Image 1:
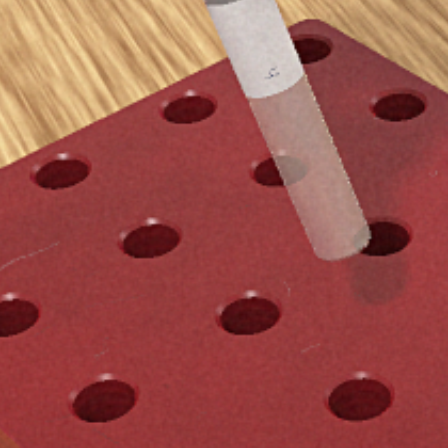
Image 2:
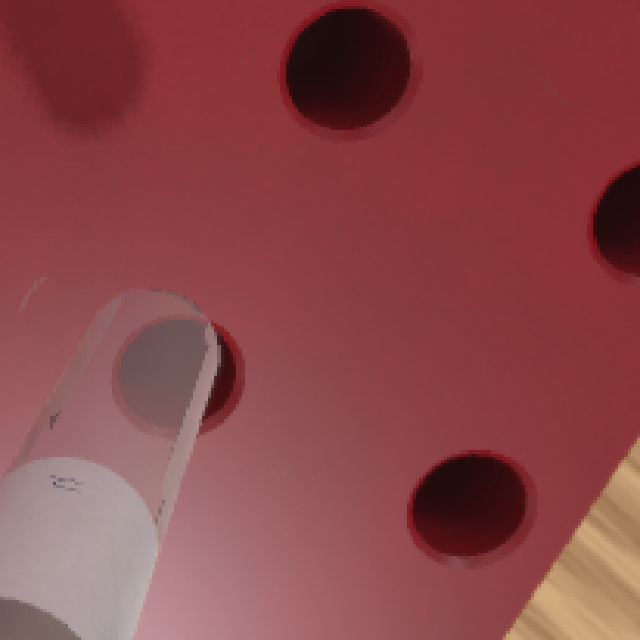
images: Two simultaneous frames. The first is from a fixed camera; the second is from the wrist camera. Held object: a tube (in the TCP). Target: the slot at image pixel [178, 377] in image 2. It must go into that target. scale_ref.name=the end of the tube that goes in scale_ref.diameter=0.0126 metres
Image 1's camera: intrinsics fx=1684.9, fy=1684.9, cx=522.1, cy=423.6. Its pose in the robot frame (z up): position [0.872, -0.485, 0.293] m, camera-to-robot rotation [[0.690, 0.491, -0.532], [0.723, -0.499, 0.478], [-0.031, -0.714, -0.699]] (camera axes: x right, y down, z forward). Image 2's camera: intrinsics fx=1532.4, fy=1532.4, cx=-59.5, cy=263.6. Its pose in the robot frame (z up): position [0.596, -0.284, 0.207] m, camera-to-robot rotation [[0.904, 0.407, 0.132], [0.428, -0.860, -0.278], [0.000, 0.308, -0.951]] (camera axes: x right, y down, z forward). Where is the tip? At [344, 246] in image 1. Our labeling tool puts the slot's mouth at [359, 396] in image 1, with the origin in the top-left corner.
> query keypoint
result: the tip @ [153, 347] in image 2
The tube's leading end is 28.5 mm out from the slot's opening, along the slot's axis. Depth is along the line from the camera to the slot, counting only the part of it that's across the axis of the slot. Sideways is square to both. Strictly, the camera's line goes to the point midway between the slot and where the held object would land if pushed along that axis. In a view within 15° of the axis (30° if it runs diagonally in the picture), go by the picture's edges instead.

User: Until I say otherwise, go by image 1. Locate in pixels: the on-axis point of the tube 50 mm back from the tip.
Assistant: [254, 36]
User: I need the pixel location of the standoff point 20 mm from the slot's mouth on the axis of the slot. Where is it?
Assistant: [349, 326]
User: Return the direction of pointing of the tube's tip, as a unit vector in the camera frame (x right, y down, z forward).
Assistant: [0.29, 0.75, 0.59]
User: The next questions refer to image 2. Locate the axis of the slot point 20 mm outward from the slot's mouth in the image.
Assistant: [206, 451]
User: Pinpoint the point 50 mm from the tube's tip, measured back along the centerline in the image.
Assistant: [39, 606]
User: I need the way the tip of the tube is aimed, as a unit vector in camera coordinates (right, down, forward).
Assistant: [0.28, -0.29, 0.92]
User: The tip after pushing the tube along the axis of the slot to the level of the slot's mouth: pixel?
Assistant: [120, 256]
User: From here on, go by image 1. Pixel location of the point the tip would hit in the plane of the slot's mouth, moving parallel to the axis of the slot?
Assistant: [357, 346]
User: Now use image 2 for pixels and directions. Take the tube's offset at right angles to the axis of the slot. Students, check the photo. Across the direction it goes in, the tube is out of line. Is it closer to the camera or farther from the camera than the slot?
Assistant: Closer
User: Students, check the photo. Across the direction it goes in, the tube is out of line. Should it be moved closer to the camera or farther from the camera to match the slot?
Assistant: Farther
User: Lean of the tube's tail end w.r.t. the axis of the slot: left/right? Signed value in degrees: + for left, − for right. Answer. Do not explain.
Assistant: 14.8
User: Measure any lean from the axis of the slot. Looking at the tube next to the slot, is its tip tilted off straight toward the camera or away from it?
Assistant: Its tip is tilted off away from the camera.
